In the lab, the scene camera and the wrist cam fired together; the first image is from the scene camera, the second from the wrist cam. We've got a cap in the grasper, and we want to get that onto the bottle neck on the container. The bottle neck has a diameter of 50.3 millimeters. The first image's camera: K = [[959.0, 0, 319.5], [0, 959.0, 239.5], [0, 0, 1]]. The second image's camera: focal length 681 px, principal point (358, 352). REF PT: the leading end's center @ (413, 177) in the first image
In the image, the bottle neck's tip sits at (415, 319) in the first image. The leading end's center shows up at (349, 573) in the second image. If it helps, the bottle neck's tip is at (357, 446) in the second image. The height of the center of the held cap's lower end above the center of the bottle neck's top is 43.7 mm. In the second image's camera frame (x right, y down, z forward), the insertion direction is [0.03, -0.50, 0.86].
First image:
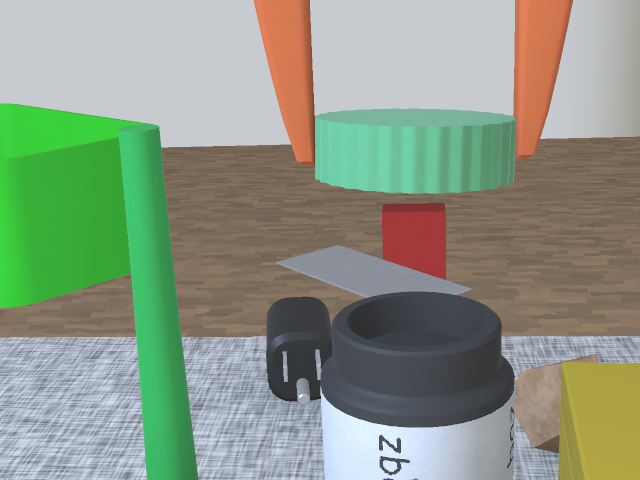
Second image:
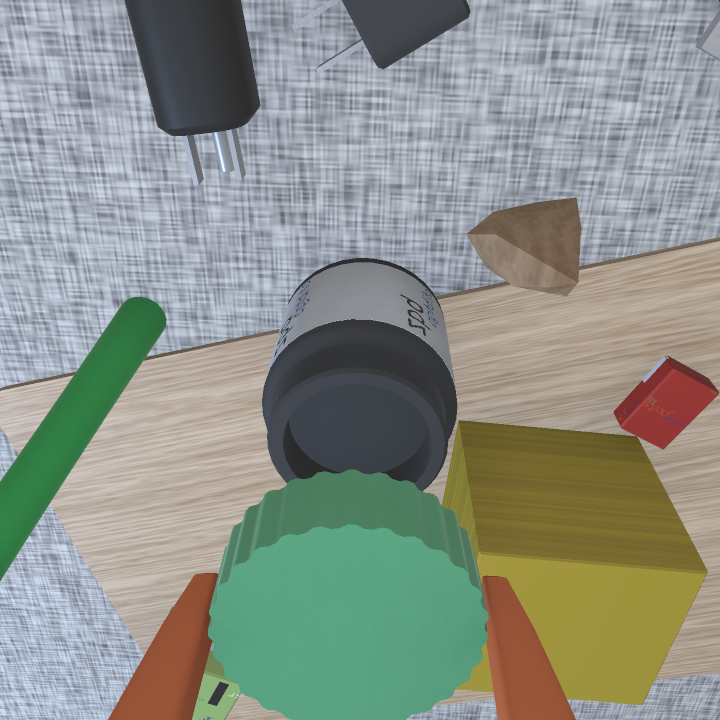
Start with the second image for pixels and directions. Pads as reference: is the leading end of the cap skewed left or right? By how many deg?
Left, 2°
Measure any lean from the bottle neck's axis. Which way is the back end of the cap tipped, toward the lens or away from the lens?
Toward the lens
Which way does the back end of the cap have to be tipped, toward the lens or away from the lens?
Away from the lens
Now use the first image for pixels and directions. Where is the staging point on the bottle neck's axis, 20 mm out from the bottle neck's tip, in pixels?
(414, 255)
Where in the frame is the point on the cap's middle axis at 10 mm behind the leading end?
(414, 141)
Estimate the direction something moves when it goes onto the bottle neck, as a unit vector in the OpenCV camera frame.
[0.04, 0.96, 0.29]
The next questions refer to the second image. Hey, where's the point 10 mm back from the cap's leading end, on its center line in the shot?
(349, 608)
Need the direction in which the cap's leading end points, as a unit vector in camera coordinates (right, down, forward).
[0.00, -0.43, 0.90]
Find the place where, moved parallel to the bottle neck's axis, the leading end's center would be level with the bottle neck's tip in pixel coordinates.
(356, 450)
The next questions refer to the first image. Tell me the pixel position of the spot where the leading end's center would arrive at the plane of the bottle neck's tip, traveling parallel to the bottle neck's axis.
(415, 320)
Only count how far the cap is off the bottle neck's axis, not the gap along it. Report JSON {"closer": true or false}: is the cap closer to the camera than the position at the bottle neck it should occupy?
{"closer": true}
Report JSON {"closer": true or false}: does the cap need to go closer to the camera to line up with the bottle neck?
{"closer": false}
